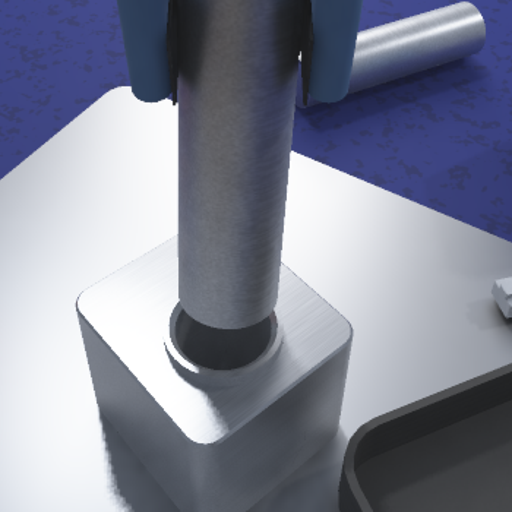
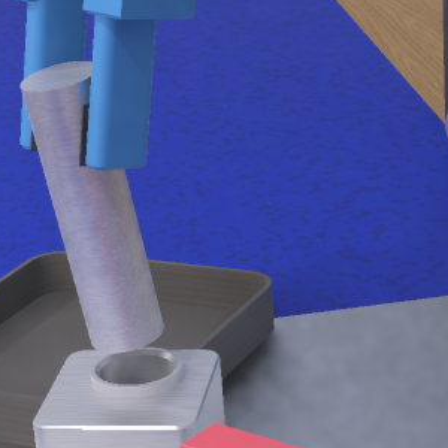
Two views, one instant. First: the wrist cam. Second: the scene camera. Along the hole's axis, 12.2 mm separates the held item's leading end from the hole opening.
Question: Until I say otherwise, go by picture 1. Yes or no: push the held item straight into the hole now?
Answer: No. Swing the held item's back end 3 deg to the left and 8 deg nearer to the camera, pivoting on its tip. Move the held item 1.5 mm to the left and 1.2 mm nearer to the camera. Then push it straight in.

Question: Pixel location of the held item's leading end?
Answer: (228, 292)

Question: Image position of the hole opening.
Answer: (223, 324)

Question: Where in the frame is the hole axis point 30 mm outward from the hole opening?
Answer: (221, 250)

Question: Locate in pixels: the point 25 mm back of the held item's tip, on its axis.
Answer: (231, 216)

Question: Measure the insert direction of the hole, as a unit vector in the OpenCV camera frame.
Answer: [0.00, 0.73, 0.68]

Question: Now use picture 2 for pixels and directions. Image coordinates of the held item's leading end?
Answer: (127, 334)

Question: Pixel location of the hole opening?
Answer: (136, 366)

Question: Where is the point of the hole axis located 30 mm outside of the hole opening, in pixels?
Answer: (128, 286)

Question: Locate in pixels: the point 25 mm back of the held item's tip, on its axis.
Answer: (110, 269)

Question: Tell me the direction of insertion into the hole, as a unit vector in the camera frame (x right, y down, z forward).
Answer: [0.09, 0.91, 0.41]

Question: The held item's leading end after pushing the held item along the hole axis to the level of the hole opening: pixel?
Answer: (131, 366)

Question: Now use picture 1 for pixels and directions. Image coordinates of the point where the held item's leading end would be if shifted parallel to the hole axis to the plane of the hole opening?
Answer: (228, 321)
